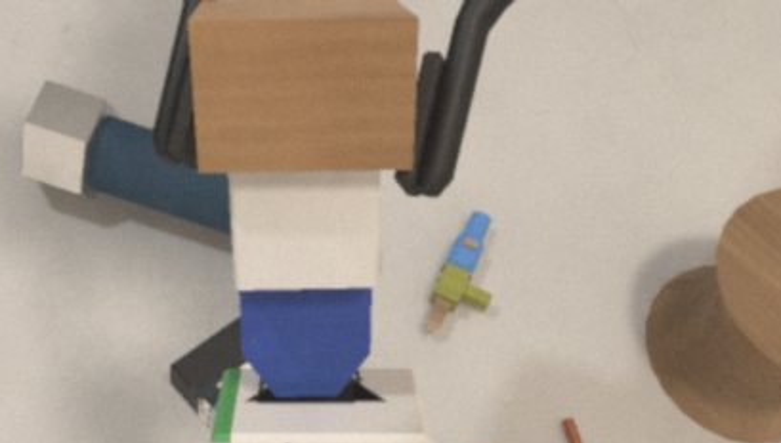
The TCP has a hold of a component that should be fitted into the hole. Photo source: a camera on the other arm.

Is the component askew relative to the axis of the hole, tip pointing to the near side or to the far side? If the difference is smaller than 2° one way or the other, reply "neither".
neither
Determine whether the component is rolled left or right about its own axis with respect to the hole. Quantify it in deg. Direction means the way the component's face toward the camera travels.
3° right
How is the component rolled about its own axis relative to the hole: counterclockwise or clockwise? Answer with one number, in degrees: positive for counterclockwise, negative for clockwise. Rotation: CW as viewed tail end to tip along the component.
3
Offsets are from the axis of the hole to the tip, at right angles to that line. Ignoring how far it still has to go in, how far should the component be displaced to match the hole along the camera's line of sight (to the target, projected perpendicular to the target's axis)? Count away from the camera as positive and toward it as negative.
+1.9 mm
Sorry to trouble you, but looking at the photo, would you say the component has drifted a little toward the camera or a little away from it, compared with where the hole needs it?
toward
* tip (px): (306, 392)
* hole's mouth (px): (316, 390)
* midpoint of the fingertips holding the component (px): (290, 175)
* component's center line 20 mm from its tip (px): (304, 237)
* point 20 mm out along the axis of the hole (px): (315, 239)
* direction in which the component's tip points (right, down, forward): [0.01, 0.86, 0.51]
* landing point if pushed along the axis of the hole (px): (306, 397)
